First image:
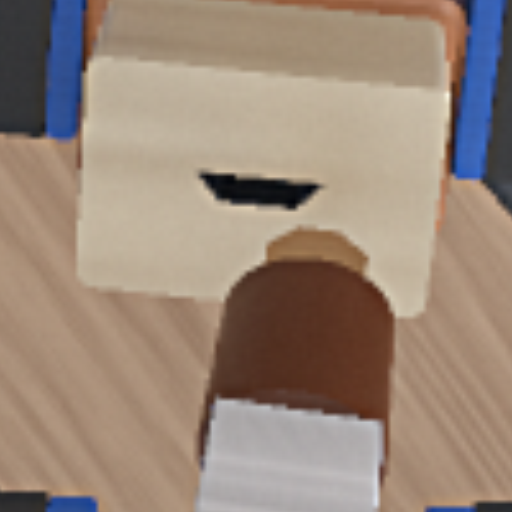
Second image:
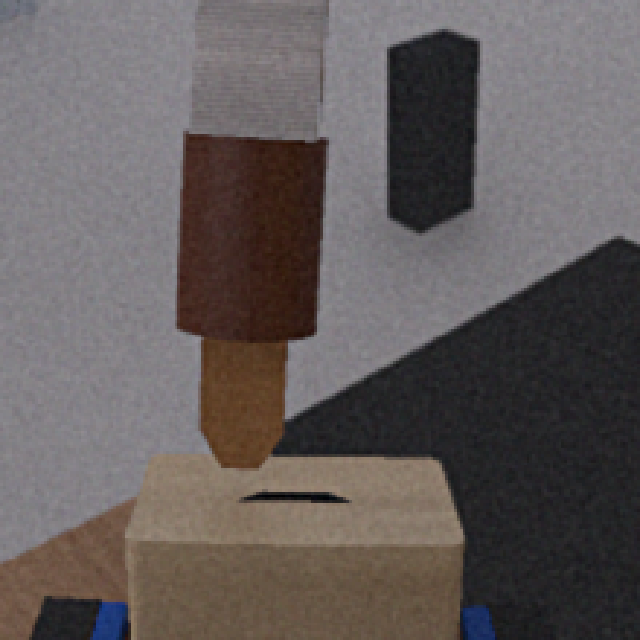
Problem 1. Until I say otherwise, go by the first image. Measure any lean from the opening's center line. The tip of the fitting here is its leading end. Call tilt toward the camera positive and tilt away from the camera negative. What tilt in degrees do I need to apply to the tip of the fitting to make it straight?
-2°

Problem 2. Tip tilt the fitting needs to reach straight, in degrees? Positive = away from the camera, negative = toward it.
+2°

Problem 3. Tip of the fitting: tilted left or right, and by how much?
Right by 2°

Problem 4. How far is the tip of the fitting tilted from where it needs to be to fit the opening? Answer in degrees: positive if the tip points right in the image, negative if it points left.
+2°

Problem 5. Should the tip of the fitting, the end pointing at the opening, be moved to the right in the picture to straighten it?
No

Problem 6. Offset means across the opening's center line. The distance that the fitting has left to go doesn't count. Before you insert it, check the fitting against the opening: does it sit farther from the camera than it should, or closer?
Farther

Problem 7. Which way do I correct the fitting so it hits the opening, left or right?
left

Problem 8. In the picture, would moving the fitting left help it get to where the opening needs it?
Yes

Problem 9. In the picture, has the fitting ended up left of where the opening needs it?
No
